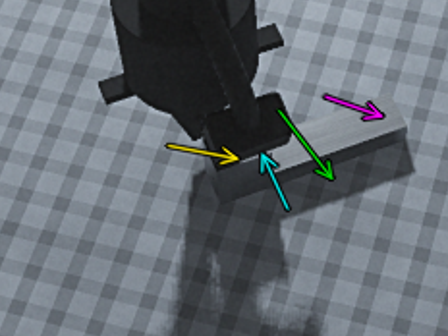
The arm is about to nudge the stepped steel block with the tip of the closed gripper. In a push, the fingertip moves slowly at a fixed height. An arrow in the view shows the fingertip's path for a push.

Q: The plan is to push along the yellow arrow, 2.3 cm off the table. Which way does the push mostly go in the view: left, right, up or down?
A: right

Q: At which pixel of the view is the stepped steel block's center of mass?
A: (286, 150)

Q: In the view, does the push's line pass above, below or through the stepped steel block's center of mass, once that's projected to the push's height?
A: Below it

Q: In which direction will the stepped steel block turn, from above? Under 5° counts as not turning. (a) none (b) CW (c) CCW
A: c
